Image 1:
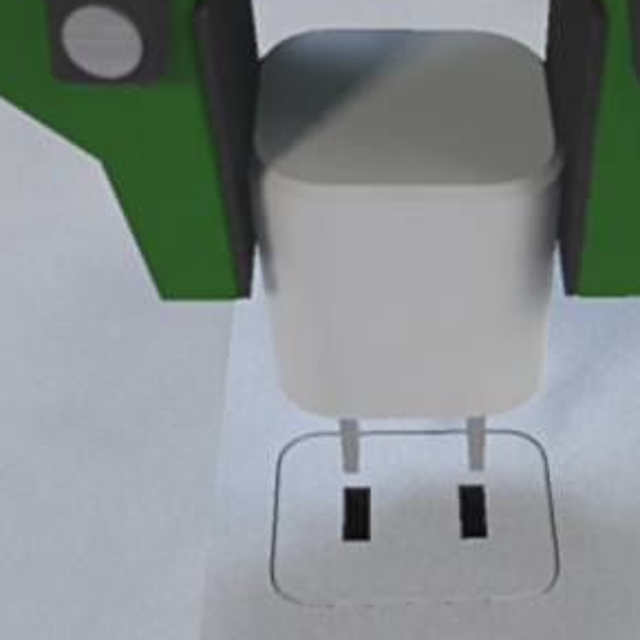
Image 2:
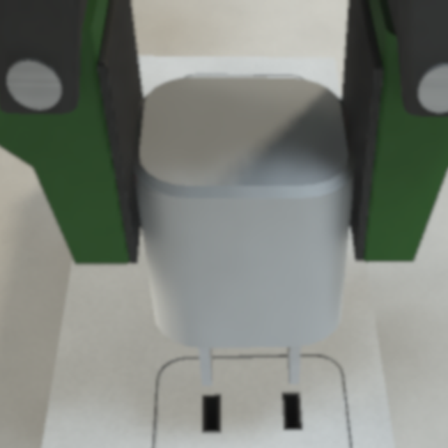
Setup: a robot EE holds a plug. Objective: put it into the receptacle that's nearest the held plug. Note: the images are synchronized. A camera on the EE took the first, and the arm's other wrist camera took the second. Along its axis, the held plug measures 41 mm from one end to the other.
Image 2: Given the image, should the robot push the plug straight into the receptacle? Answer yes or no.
Yes. It's lined up and straight, so guide it straight in.

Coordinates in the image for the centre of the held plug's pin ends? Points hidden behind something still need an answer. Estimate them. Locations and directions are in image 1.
(413, 451)

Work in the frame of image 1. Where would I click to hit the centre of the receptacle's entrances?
(414, 512)

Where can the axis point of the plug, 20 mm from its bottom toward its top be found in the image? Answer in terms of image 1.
(409, 304)

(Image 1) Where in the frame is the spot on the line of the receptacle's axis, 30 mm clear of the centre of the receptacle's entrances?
(411, 303)

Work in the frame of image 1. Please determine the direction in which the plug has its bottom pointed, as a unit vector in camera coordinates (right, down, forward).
[-0.06, 0.62, 0.78]

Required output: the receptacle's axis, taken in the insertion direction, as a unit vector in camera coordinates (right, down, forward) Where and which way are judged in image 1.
[-0.06, 0.62, 0.78]

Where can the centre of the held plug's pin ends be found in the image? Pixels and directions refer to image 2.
(250, 370)

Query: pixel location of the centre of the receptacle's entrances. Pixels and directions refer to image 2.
(251, 412)

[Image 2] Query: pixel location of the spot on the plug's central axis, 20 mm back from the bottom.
(247, 268)

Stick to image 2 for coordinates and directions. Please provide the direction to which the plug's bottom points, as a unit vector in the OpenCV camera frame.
[-0.06, 0.62, 0.78]

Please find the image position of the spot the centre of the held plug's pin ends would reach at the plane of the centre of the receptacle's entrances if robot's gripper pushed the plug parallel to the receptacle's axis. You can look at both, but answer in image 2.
(252, 412)

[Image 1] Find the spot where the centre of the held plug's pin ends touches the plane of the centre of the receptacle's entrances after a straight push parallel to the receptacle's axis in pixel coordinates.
(414, 512)
